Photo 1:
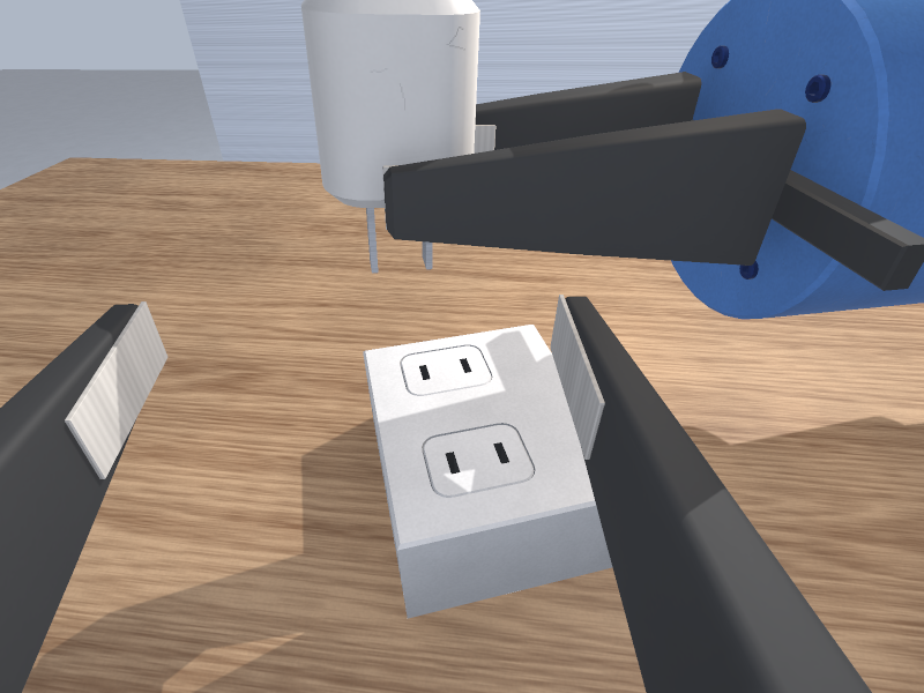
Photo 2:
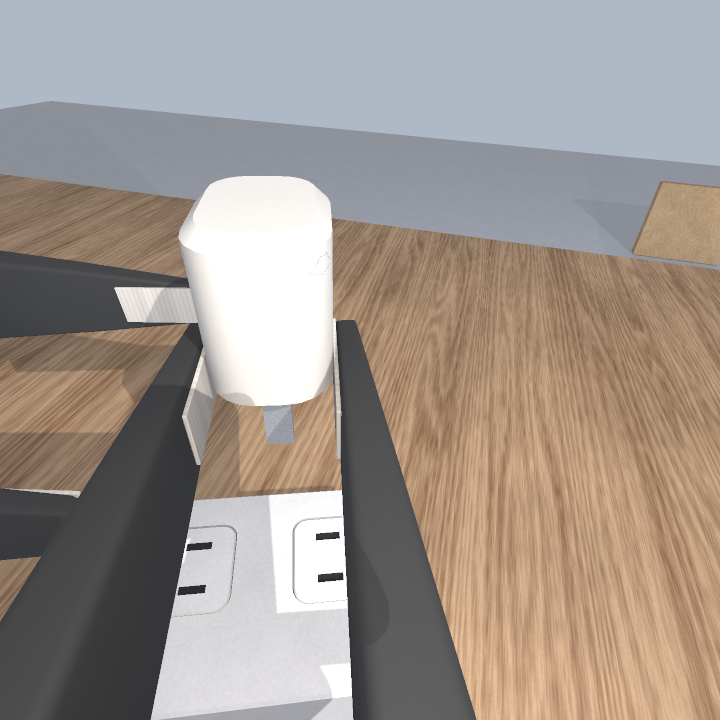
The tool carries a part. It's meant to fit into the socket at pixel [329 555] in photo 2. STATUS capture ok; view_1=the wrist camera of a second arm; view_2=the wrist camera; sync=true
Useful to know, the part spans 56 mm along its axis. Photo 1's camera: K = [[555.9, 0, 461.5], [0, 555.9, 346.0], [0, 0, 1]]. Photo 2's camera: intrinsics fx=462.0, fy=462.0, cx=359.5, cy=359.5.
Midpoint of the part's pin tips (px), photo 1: [400, 265]
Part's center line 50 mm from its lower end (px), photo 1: [391, 25]

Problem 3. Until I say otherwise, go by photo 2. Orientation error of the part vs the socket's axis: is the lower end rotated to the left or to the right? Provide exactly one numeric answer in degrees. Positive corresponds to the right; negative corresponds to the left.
1
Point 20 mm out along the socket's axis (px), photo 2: [329, 513]

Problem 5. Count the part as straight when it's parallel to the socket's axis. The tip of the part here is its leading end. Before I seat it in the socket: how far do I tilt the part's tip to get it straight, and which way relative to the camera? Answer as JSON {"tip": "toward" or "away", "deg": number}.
{"tip": "toward", "deg": 3}

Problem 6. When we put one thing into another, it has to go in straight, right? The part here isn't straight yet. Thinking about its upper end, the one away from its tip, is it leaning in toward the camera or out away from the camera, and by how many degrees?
In toward the camera, 3 degrees.
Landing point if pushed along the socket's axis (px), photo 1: [413, 398]
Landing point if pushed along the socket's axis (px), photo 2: [290, 523]
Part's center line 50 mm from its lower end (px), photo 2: [262, 232]

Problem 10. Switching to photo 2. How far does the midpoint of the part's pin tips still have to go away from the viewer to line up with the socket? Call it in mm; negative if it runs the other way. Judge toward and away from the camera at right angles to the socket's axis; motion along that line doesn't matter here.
-11.7

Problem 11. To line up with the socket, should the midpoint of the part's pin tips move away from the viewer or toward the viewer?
Toward
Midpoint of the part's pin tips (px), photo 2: [282, 422]

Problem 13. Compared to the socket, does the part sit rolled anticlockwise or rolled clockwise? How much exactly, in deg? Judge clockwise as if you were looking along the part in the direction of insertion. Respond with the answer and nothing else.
Clockwise, 2°

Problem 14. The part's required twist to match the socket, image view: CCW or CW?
CCW
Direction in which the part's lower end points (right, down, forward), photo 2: [-0.03, 0.77, 0.63]
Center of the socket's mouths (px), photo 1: [445, 368]
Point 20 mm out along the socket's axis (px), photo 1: [442, 313]

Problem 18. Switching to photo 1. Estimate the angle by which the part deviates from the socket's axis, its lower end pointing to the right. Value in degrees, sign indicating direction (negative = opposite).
-3

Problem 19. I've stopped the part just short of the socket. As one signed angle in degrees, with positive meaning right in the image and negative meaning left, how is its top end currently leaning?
3°

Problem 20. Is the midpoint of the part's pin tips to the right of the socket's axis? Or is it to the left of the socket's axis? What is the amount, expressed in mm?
Left, 9.9 mm

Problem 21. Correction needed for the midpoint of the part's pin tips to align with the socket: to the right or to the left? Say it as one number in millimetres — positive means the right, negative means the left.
9.9
